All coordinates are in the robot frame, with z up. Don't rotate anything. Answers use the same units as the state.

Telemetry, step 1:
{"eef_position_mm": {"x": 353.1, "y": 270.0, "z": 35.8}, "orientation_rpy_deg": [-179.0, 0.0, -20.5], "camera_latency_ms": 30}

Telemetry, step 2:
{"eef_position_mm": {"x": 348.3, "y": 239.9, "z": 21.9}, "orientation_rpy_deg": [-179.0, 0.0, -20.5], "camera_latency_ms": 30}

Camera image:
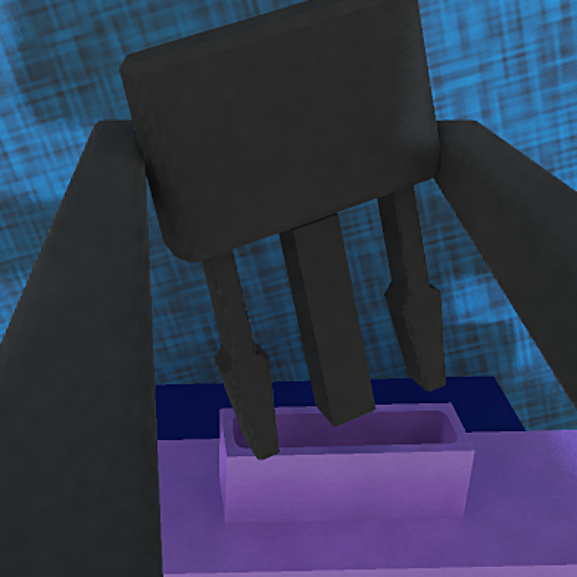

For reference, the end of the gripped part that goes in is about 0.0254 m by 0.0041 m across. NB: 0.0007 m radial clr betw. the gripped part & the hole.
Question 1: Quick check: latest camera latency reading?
30 ms
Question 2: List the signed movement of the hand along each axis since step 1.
{"x": -4.8, "y": -30.1, "z": -13.9}
